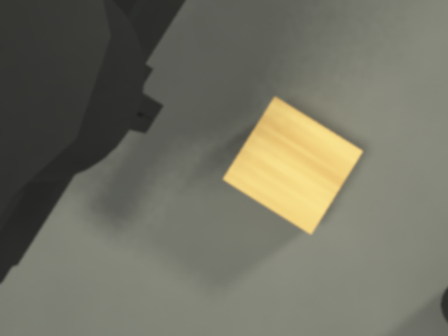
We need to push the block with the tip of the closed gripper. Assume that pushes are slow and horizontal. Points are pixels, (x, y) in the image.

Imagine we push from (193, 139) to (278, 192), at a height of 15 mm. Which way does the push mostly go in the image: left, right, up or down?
right

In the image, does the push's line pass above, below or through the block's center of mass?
Below it

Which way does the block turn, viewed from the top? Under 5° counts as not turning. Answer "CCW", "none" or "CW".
CCW
